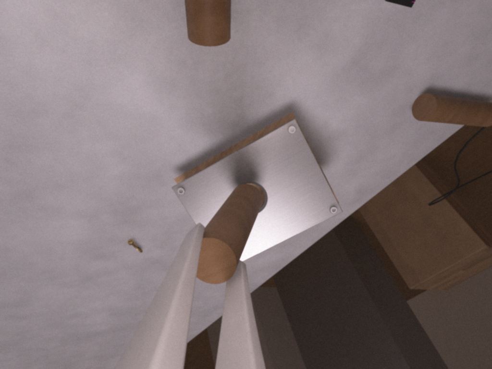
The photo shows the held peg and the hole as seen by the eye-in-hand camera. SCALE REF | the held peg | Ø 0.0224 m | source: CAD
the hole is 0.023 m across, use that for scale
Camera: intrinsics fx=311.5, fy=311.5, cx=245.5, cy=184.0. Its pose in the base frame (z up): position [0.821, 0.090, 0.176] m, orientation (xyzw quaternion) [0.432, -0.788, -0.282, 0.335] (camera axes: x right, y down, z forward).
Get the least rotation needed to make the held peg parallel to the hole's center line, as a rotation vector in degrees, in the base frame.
[6, -6, -5]

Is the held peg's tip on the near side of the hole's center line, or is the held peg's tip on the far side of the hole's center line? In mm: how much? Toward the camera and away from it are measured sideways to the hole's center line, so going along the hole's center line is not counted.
Near side, 4.7 mm

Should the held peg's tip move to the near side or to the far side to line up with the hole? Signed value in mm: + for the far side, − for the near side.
4.7

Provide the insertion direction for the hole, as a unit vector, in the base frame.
[-0.60, 0.00, -0.80]

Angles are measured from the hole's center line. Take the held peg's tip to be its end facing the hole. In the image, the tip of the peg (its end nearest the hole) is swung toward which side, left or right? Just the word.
right

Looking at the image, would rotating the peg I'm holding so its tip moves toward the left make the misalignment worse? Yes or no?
No

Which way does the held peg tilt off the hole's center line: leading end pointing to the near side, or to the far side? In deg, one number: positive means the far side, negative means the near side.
1

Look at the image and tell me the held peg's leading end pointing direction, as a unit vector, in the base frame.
[-0.67, -0.13, -0.73]

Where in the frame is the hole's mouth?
(249, 198)

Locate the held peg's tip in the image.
(246, 199)

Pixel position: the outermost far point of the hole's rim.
(249, 212)

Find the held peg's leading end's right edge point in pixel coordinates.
(262, 200)

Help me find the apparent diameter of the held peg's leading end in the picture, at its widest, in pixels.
32 px

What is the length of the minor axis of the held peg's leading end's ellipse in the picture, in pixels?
30 px

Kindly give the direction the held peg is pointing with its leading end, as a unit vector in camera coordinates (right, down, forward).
[0.18, -0.26, 0.95]

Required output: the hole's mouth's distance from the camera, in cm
23.4 cm

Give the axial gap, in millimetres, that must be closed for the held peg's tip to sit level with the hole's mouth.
15.1 mm

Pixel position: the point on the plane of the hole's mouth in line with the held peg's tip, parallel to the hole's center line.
(247, 192)
